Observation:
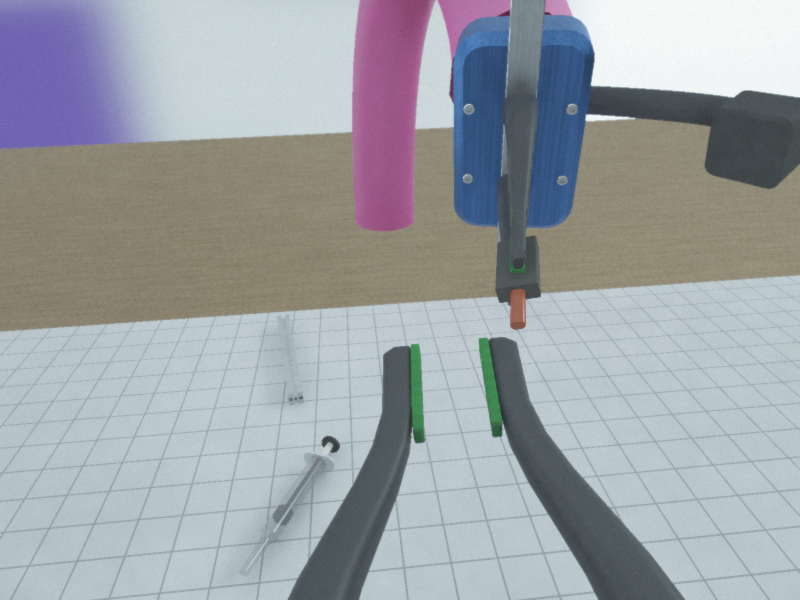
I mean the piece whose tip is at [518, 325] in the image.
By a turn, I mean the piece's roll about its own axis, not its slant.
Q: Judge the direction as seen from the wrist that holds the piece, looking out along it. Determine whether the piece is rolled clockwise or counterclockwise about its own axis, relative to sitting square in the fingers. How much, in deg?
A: clockwise, 15.3°
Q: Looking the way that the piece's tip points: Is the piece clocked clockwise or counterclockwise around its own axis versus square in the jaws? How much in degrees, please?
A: clockwise, 15.3°
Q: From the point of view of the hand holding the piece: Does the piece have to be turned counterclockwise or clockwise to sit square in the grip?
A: counterclockwise
